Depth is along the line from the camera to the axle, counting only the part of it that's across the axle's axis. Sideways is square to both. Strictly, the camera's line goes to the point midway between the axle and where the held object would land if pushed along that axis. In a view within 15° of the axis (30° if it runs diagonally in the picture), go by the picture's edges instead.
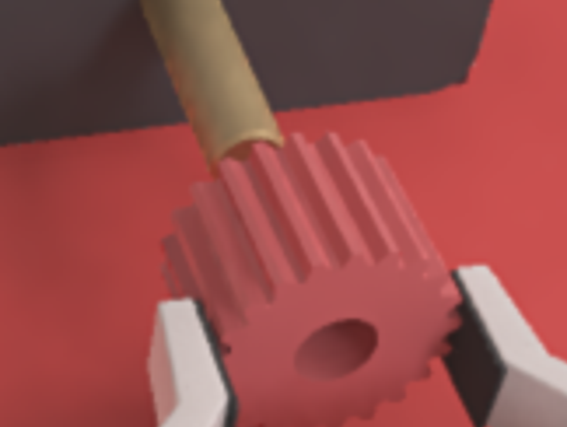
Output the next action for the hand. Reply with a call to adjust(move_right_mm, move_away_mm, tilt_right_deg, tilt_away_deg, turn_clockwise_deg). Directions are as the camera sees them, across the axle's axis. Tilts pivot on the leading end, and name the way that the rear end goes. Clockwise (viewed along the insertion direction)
adjust(0.0, -0.1, -1, 0, 0)
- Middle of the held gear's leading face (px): (279, 230)
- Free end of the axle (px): (249, 164)
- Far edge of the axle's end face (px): (259, 186)
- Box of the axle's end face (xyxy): [216, 137, 283, 190]
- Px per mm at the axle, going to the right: 7.2
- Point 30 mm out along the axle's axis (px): (316, 317)
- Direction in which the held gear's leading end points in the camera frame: [-0.27, -0.75, 0.60]
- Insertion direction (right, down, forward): [-0.24, -0.76, 0.60]
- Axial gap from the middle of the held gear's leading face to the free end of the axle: 13.5 mm
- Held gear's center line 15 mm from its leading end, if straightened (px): (313, 309)
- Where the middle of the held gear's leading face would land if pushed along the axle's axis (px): (250, 164)
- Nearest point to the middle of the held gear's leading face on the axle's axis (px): (278, 230)
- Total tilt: 2°
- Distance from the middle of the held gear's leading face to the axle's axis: 0.1 mm
